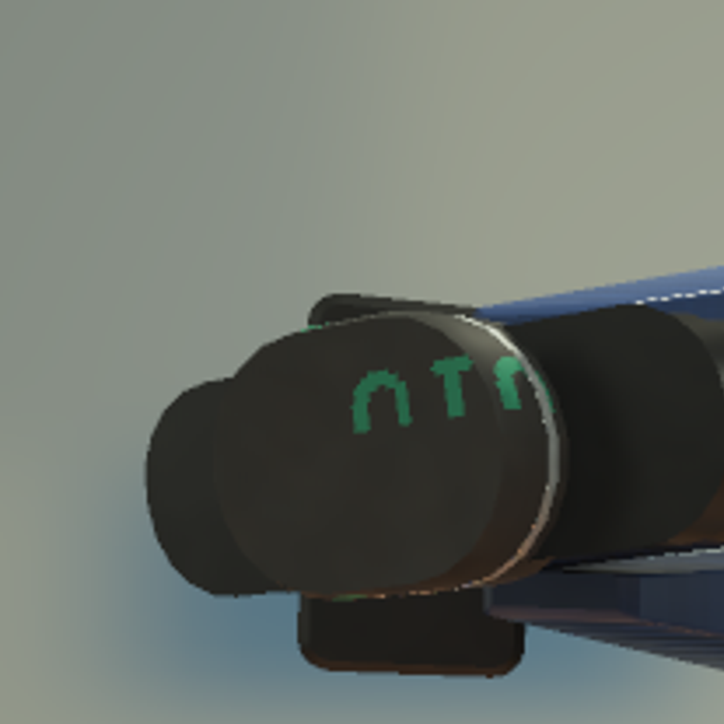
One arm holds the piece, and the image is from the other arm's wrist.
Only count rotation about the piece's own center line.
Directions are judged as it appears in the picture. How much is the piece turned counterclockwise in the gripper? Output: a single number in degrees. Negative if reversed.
7
